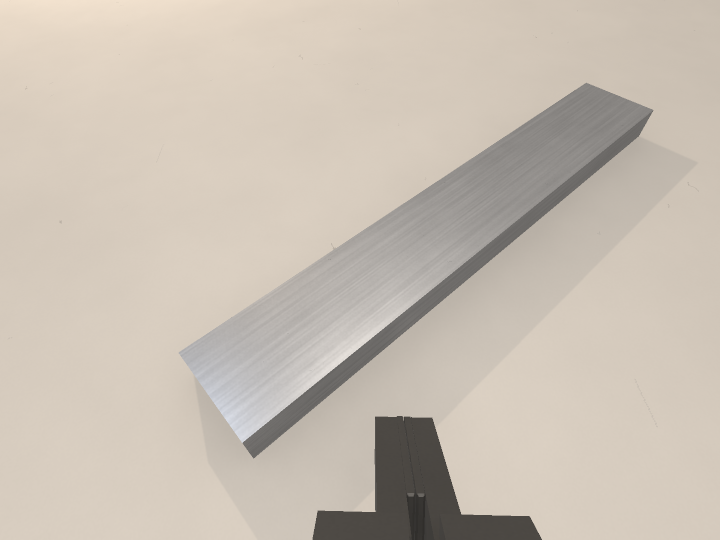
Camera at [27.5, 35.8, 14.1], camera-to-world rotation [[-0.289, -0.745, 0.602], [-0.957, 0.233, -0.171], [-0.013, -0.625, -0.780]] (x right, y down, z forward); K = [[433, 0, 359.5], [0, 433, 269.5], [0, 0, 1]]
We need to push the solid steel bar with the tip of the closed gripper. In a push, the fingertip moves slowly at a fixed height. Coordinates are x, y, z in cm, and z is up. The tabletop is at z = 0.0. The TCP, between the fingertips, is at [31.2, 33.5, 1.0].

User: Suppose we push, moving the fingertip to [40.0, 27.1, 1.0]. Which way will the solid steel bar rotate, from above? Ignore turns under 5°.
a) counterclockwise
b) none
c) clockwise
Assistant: c
